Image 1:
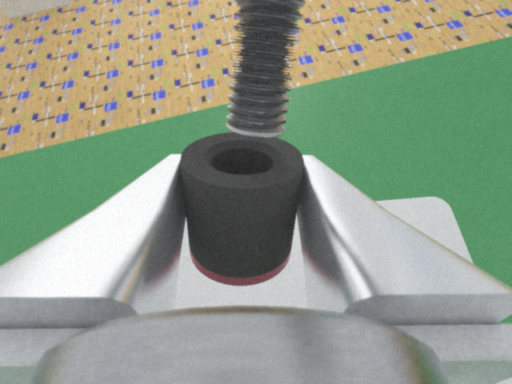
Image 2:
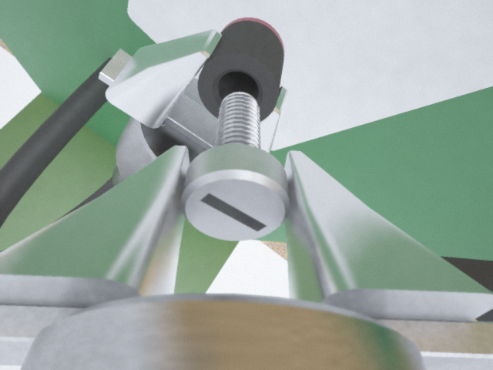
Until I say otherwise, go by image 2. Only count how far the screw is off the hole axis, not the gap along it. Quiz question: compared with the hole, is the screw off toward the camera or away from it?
Away from it
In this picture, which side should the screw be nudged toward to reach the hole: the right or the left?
It should be nudged toward the left.
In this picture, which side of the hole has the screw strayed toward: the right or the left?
It has strayed toward the right.
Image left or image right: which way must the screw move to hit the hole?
Image left
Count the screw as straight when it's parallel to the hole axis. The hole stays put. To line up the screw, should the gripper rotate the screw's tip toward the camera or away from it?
Rotate the tip 6° toward the camera.
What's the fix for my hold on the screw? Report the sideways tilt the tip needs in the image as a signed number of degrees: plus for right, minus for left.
7°
